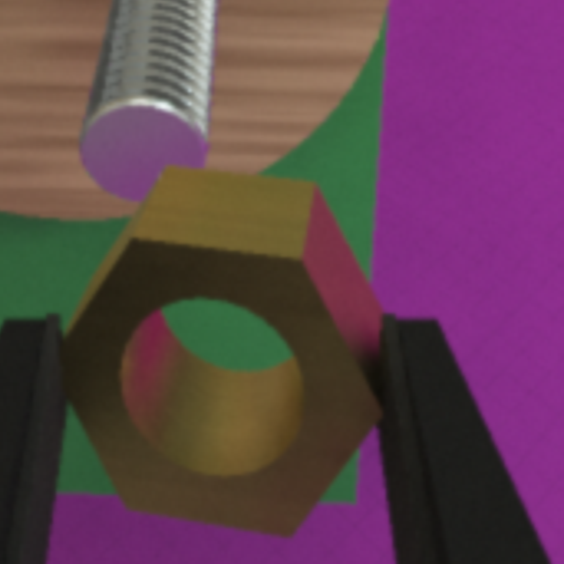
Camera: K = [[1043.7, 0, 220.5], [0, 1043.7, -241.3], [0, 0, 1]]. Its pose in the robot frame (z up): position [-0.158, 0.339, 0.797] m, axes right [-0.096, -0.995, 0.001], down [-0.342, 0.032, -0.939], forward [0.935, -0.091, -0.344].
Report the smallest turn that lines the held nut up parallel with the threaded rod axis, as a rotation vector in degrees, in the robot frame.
[-2, -14, 8]
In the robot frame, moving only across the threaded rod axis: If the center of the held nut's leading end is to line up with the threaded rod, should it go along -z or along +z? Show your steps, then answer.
Move right ≈ -11.6 mm, along [-0.13, -0.99, -0.08]
Move farther from the camera ≈ 2.8 mm, along [0.01, 0.08, -1.00]
z: -11.6 × -0.08 + 2.8 × -1.0 = -1.9 mm
Answer: -z
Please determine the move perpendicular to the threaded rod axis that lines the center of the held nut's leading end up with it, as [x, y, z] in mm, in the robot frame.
[1.6, 11.7, -1.8]
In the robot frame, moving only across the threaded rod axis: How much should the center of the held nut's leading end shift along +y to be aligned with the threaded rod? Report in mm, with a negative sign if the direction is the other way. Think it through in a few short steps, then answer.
Move right ≈ -11.6 mm, along [-0.13, -0.99, -0.08]
Move farther from the camera ≈ 2.8 mm, along [0.01, 0.08, -1.00]
y: -11.6 × -0.99 + 2.8 × 0.08 = 11.7 mm
Answer: 11.7
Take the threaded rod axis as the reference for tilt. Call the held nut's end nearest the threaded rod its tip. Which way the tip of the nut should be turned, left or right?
It should be turned to the left.
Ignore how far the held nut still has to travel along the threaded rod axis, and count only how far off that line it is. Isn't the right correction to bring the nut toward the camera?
No
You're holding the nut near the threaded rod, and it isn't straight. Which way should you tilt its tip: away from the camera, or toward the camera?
toward
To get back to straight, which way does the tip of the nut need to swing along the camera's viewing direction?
Toward the camera
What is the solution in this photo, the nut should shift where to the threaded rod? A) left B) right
A
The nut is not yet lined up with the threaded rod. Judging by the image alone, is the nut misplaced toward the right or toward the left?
Toward the right
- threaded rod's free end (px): [142, 154]
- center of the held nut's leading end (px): [236, 294]
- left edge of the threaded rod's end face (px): [82, 148]
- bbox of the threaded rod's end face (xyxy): [82, 104, 202, 202]
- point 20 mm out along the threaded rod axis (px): [121, 291]
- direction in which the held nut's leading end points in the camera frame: [0.18, -0.09, 0.98]
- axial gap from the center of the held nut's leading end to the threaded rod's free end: 21.6 mm
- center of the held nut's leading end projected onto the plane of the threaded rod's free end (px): [240, 144]
